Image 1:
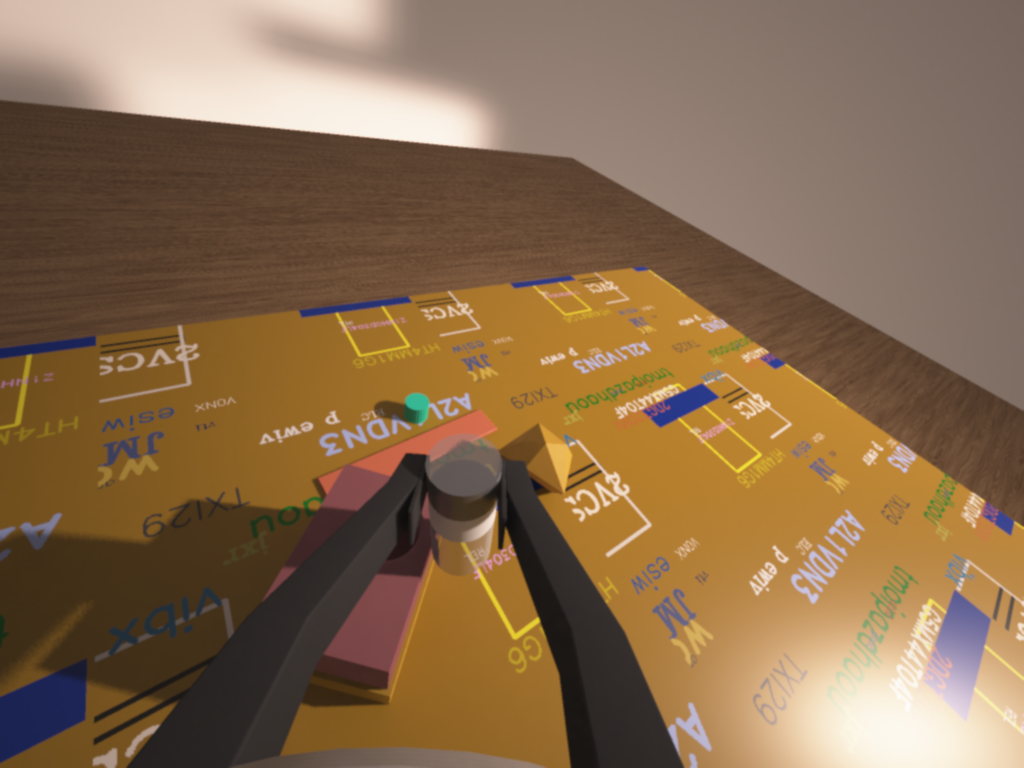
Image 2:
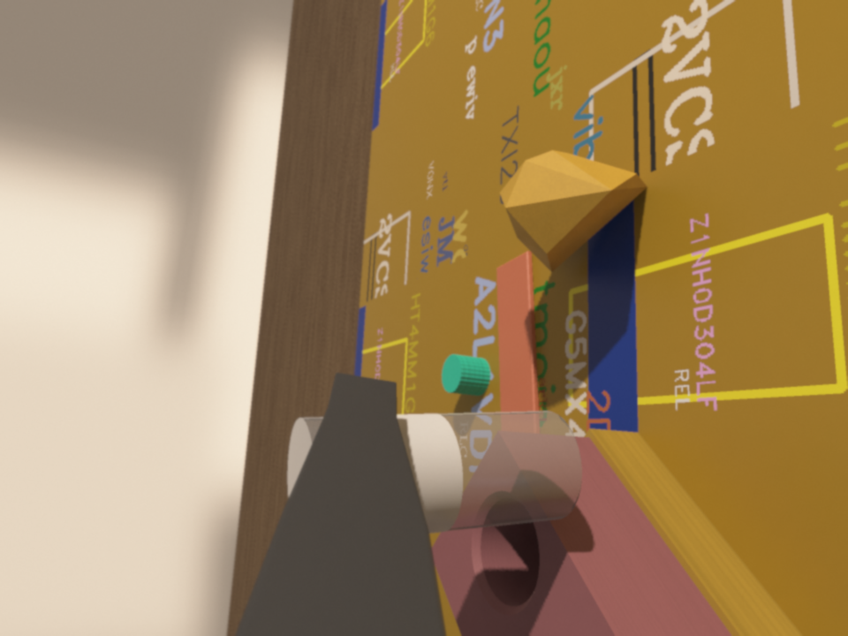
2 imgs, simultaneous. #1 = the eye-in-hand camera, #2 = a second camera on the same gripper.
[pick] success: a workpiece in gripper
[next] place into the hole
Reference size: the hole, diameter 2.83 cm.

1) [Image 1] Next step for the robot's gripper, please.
Tilt the workpiece's rear end 7 deg to the right, pivoting on its tip. Shift the workpiece 33.9 mm to the left and 6.2 mm further from the camera. Then push it straight in.
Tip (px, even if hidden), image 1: x=461, y=546
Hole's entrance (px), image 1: x=388, y=527
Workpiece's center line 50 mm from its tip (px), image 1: x=463, y=484
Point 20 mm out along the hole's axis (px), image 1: x=389, y=505
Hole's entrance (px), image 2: x=502, y=551
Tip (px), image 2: x=552, y=464
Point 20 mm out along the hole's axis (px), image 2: x=440, y=552
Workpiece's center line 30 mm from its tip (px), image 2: x=443, y=471
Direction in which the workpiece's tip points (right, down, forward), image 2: [0.92, 0.03, 0.39]
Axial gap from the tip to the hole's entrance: 2.9 mm
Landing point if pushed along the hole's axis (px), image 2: x=561, y=464
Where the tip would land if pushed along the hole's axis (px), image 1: x=460, y=549
